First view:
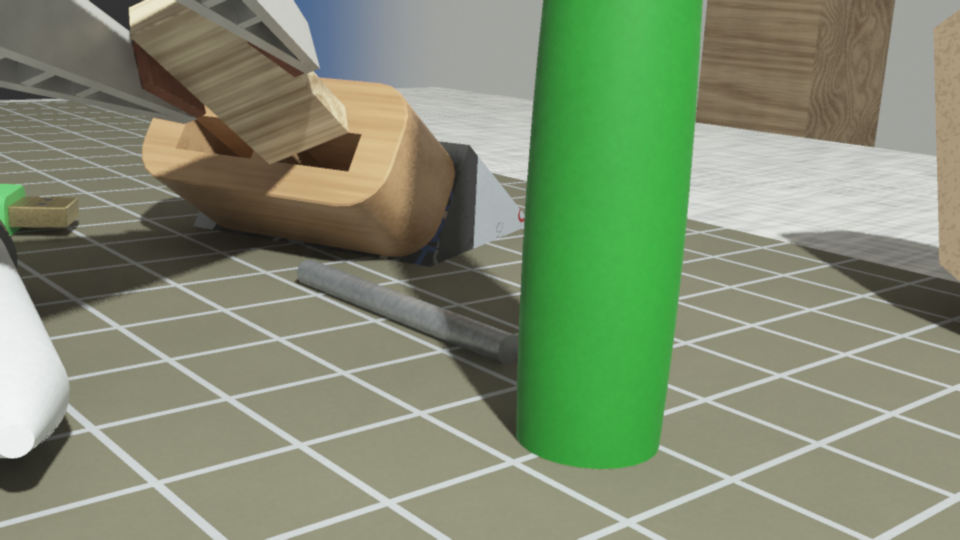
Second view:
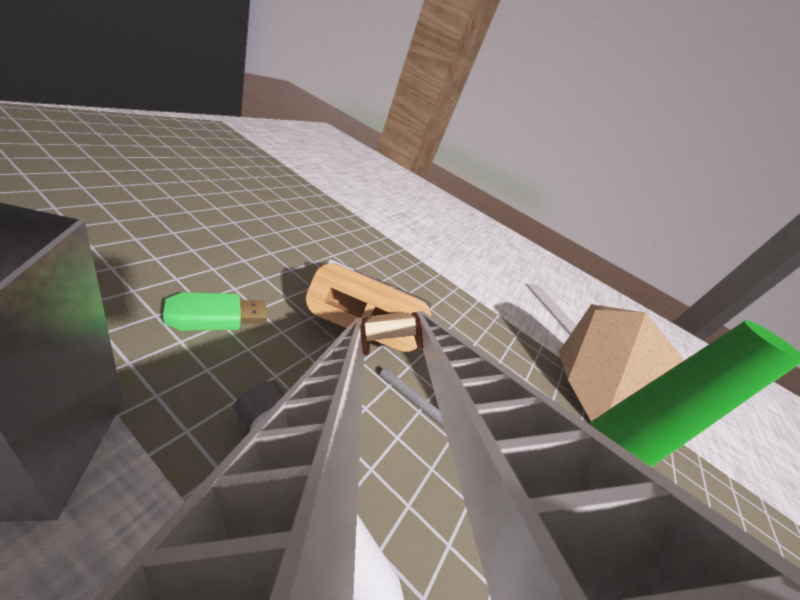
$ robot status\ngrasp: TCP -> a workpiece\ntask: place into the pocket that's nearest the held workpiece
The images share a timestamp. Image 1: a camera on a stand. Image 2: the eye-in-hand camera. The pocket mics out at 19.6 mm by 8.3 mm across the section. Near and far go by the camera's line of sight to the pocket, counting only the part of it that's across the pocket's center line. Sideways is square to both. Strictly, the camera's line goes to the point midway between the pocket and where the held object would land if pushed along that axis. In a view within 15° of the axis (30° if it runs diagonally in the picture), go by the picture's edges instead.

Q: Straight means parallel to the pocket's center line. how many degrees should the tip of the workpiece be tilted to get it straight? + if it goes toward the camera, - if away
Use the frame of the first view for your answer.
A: -2°

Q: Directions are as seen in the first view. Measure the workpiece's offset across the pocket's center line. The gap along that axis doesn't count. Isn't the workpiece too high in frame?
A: Yes

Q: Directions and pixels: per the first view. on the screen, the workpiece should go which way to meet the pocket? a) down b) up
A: a

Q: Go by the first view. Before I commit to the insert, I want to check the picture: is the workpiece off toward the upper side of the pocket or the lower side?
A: It's off toward the upper side in the picture.

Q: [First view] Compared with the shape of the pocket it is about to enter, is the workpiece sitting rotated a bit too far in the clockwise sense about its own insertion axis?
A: No
